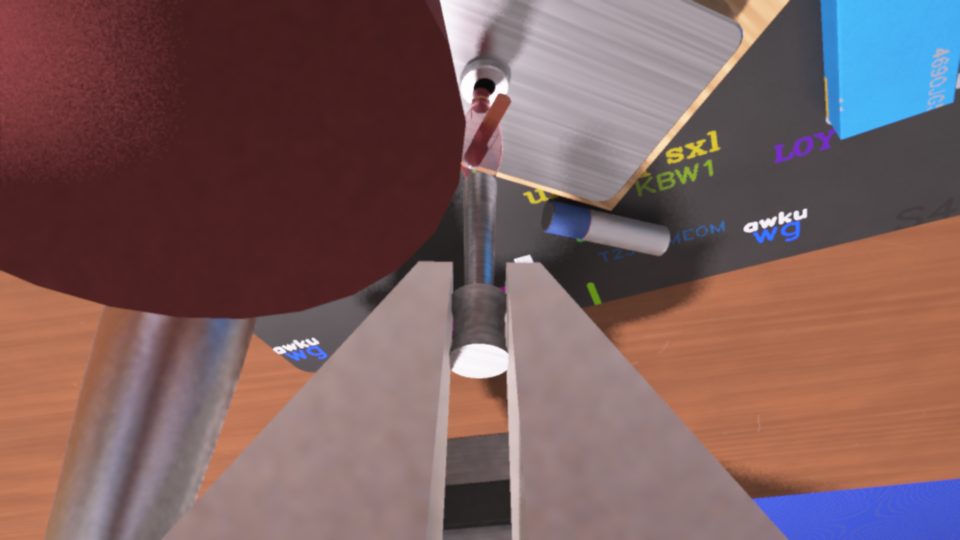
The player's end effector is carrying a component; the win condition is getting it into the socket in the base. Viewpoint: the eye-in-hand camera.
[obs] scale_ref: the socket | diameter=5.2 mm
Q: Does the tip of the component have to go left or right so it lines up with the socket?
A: right
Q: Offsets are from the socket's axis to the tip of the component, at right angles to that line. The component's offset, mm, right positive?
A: -1.1 mm
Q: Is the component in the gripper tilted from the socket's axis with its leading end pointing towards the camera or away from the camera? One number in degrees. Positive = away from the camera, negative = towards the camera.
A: 1
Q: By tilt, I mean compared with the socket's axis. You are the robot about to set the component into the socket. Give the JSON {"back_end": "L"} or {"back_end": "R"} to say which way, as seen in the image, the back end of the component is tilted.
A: {"back_end": "L"}
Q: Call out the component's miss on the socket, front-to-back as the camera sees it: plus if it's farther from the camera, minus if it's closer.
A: +1.8 mm
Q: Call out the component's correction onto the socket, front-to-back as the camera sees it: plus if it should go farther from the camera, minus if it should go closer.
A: -1.8 mm
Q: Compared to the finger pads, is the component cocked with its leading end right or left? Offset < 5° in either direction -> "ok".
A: ok
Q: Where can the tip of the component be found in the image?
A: [480, 95]
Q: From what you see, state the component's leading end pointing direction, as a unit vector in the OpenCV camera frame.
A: [0.00, -0.77, 0.64]
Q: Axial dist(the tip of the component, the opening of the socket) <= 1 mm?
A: yes
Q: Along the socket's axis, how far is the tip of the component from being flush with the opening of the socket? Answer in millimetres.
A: 0.5 mm
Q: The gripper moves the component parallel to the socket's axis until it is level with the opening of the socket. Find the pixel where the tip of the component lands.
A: [480, 94]
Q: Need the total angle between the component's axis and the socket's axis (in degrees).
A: 3
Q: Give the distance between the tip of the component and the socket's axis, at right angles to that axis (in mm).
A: 2.1
